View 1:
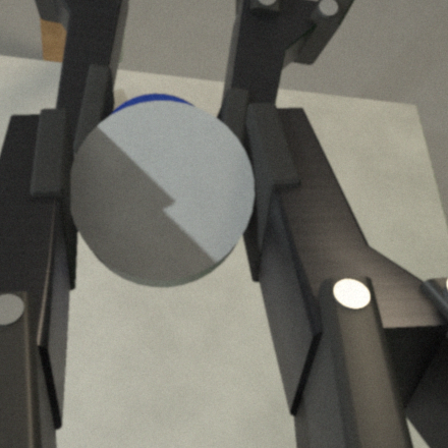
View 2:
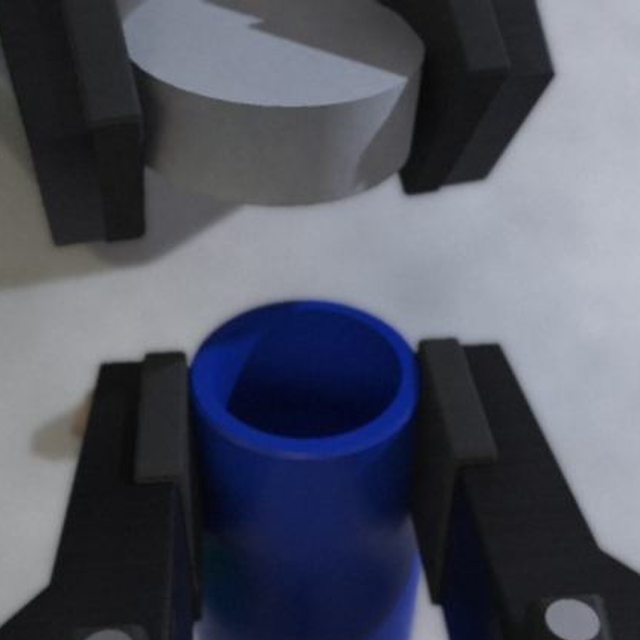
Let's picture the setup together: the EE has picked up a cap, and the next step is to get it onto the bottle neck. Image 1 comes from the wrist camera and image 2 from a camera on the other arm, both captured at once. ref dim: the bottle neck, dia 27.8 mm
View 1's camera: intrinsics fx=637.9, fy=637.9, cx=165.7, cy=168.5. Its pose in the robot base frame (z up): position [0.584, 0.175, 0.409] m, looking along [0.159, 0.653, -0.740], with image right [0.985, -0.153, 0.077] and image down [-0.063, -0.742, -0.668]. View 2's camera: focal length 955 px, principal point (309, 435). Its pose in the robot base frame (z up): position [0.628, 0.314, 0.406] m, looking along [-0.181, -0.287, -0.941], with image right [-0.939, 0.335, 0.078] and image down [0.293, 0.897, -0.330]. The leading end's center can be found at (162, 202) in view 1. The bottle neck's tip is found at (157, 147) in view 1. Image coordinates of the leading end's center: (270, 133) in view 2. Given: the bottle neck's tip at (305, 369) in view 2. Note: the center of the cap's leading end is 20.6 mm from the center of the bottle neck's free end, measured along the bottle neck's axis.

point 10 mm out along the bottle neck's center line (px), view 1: (159, 132)
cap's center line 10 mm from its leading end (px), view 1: (161, 188)
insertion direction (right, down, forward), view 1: [-0.05, 0.30, 0.95]
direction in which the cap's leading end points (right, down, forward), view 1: [0.01, 0.29, 0.96]
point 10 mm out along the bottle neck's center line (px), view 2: (306, 302)
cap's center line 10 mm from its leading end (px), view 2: (273, 46)
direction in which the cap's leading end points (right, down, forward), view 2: [-0.06, 0.71, 0.70]
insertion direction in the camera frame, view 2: [-0.01, 0.69, 0.72]
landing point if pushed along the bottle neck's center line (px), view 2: (273, 278)
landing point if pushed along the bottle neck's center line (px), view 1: (157, 225)

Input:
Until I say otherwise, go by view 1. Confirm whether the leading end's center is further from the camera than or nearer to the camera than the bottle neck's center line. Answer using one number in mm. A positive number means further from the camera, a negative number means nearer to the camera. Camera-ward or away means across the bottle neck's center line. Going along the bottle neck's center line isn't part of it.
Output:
-17.9

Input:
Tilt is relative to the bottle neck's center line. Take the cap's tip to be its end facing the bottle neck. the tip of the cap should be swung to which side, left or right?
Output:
left

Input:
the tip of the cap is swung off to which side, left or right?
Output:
right

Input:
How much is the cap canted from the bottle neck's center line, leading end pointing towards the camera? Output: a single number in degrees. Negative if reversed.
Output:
-1

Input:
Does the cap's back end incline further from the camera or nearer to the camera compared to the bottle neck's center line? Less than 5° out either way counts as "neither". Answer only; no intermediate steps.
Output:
neither
